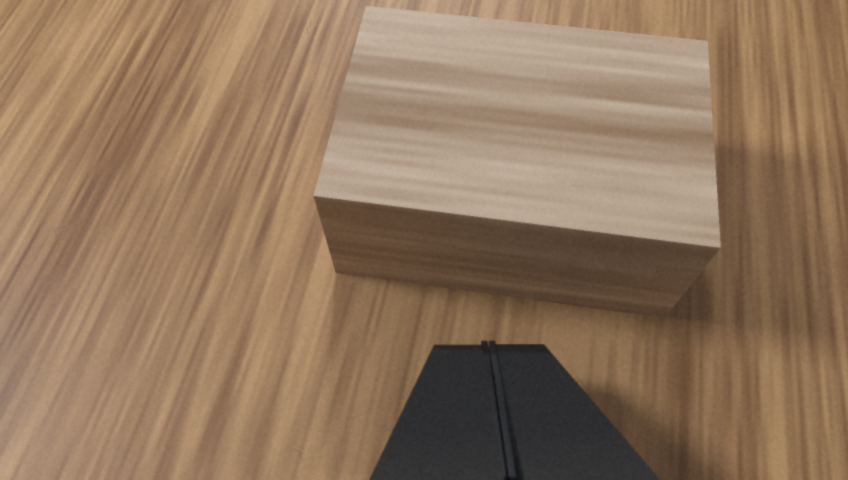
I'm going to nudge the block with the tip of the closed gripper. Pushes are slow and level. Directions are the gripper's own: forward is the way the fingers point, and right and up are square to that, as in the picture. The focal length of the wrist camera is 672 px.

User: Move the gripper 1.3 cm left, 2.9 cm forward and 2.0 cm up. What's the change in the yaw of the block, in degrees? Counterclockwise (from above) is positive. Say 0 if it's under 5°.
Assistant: -24

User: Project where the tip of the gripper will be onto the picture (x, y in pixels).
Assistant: (416, 194)

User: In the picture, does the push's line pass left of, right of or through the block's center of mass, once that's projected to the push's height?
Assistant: Left of it
